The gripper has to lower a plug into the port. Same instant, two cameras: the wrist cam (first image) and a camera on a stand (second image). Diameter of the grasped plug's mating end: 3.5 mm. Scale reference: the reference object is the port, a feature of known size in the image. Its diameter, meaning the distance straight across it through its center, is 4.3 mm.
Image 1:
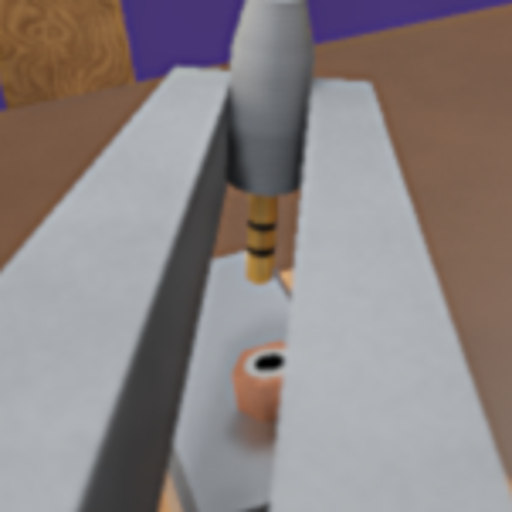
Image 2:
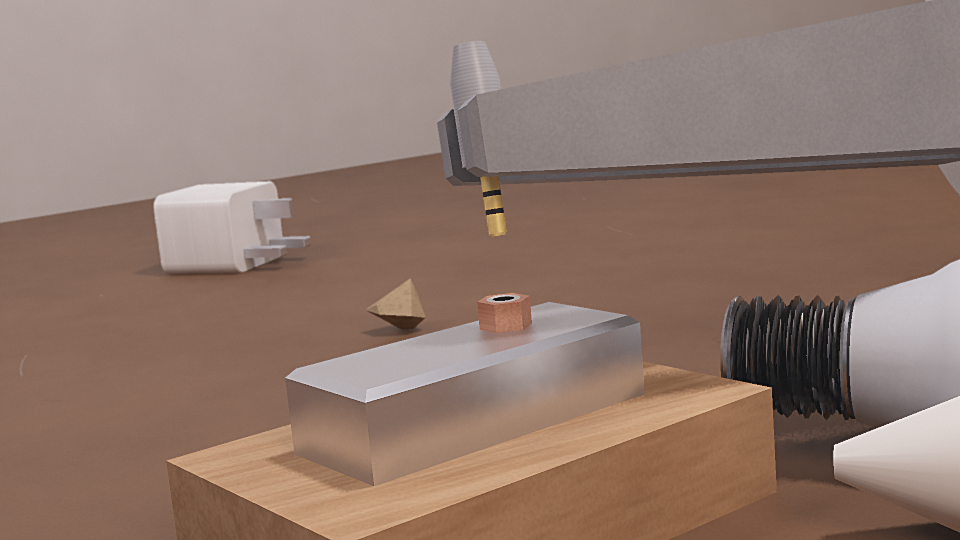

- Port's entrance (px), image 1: (270,362)
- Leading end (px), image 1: (258,280)
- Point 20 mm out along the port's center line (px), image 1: (248,225)
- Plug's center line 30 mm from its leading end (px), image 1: (273,52)
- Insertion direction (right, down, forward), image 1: [0.11, 0.92, 0.38]
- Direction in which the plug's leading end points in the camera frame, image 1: [-0.08, 0.92, 0.39]
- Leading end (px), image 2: (498,235)
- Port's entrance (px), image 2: (503,298)
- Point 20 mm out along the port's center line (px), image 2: (494,197)
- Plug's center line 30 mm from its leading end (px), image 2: (474,81)
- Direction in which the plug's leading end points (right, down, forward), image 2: [0.15, 0.99, 0.00]
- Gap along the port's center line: 0.012 m
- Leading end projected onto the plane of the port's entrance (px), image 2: (503,298)
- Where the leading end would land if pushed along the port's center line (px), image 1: (272,363)
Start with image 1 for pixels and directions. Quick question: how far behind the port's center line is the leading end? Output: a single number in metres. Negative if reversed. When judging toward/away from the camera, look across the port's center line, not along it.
0.000
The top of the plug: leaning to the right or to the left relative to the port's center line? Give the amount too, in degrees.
Right, 11.0°
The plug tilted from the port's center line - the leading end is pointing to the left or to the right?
Left
